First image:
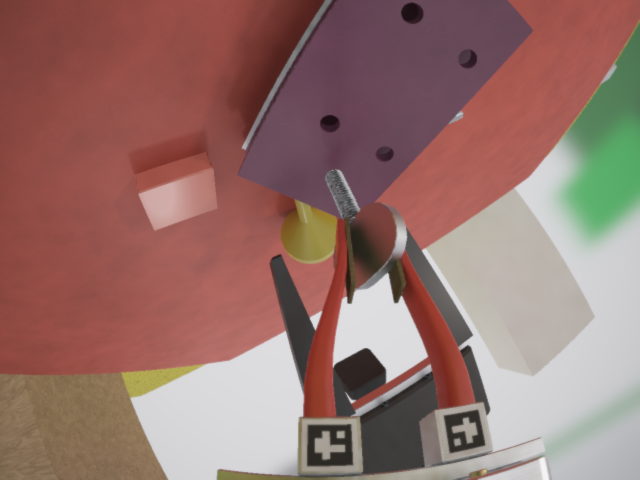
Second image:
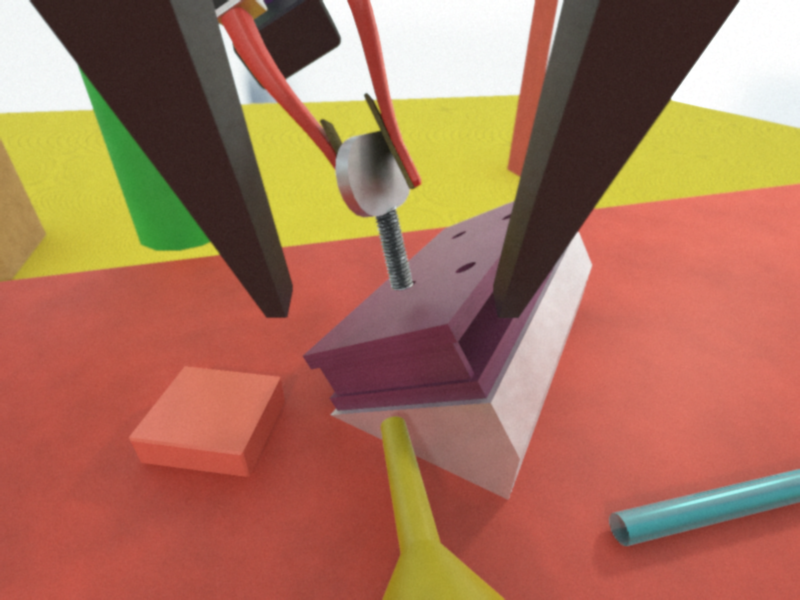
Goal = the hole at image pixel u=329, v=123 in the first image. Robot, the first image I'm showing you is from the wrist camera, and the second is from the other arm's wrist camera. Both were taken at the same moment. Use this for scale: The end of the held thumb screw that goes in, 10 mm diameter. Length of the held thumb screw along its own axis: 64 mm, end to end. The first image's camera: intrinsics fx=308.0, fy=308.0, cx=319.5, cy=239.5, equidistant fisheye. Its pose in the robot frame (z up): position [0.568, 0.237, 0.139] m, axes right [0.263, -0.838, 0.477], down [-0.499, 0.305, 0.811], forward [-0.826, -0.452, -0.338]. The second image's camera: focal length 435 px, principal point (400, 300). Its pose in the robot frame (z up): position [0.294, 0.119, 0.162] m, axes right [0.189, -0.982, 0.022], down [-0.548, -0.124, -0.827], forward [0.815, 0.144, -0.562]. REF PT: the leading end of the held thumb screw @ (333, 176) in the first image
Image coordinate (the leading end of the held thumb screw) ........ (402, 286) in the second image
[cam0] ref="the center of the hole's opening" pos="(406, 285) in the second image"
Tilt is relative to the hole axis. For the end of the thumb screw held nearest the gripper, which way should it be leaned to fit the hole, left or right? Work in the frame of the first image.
left

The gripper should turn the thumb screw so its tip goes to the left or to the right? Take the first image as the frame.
So the tip goes to the right.

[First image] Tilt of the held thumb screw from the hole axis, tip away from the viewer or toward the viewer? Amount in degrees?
toward, 5.7°

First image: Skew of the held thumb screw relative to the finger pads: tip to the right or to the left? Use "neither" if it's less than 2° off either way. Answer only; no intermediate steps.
left

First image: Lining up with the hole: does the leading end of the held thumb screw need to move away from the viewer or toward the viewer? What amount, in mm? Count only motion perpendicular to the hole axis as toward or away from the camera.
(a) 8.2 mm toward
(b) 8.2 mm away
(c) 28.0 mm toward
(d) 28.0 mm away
c

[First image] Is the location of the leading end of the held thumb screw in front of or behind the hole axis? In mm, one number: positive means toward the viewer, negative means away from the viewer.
-28.0
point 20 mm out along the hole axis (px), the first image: (331, 143)
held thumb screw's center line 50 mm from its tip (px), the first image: (367, 249)
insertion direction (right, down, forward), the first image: [0.00, -0.75, 0.66]
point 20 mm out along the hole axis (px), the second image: (388, 251)
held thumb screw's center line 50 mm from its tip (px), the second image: (376, 170)
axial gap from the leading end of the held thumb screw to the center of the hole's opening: 7.4 mm
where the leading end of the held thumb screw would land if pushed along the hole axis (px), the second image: (410, 301)
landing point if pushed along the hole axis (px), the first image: (333, 168)
